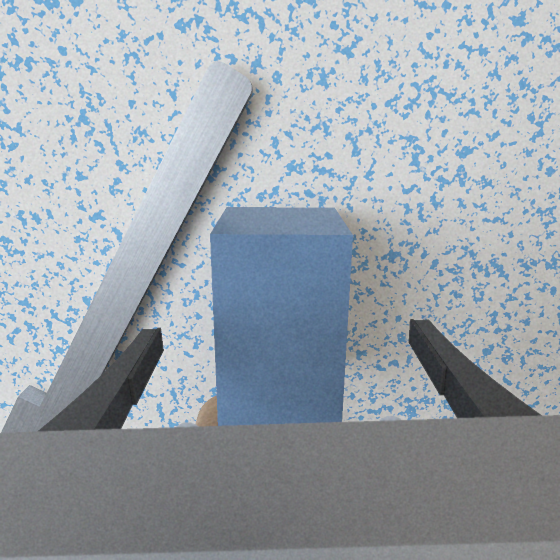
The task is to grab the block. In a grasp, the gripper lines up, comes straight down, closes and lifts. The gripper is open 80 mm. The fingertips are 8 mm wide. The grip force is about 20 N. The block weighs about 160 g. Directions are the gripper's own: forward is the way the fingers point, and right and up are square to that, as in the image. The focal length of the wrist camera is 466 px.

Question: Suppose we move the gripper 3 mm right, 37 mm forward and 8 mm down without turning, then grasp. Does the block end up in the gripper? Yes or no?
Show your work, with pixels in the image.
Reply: Open fingertips: (194, 315) and (391, 308)
Their height above the table: 26 mm
Way in: clear.
The fingers overlap it by 26 mm from their tips.
Width at the pads: 46 mm
Once gripped, the pads press on it head-on.
Weight: about 160 g
Center of mass: (280, 309), 2 mm horizontally from the middle of where it's gripped
The pads can hold that.
Answer: Yes
